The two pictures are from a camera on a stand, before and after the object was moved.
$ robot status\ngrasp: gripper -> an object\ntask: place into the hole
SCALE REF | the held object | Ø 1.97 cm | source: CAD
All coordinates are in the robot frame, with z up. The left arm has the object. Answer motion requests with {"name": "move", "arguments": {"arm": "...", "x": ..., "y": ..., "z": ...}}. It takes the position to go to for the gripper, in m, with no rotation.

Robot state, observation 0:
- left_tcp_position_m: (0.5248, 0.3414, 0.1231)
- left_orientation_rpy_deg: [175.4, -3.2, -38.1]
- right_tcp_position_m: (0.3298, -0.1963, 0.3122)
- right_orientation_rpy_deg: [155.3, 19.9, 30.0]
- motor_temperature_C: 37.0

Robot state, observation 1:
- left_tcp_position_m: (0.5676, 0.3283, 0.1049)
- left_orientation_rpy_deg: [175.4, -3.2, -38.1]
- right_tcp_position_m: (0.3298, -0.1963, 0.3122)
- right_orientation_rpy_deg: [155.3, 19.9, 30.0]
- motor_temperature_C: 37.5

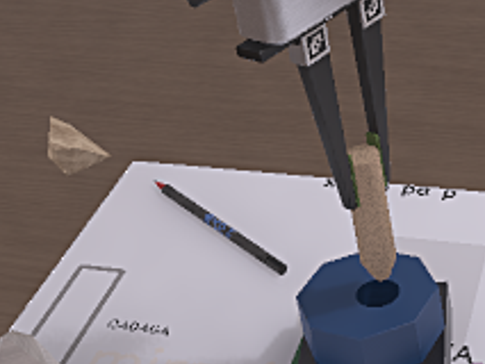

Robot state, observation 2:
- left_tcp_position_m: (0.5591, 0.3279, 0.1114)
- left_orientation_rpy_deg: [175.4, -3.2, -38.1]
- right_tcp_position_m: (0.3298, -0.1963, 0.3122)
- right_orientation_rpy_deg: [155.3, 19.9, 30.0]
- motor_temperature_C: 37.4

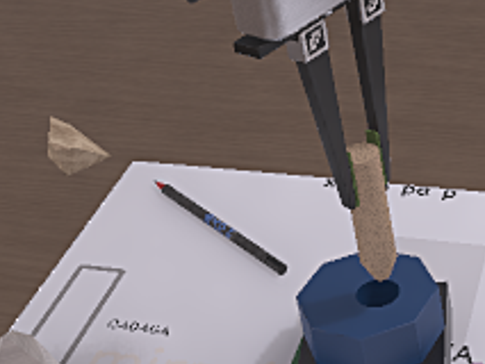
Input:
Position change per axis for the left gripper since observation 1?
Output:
(-0.0085, -0.0004, 0.0065)
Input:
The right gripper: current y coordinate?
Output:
-0.1963
